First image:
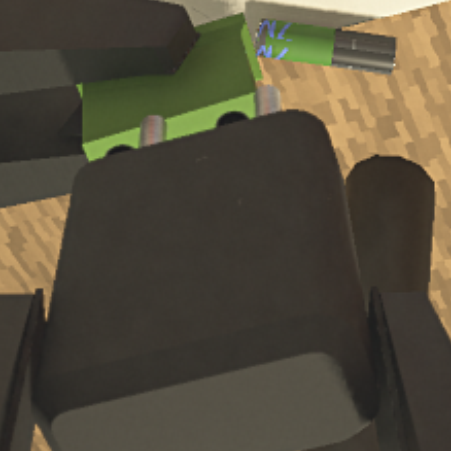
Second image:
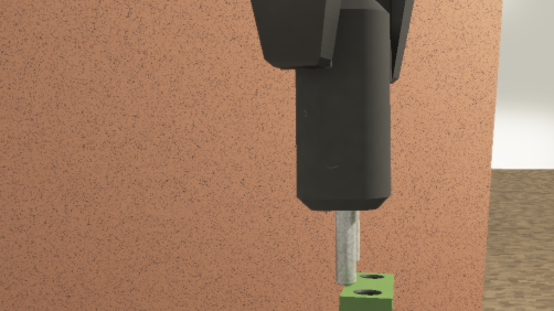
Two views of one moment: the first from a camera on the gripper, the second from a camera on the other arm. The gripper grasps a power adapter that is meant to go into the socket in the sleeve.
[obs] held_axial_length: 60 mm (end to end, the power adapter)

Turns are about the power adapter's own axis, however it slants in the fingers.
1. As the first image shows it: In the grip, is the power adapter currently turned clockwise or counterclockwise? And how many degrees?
Counterclockwise, 18 degrees
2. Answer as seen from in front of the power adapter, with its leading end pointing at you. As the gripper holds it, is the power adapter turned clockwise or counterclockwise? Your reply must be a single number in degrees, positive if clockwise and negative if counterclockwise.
+18
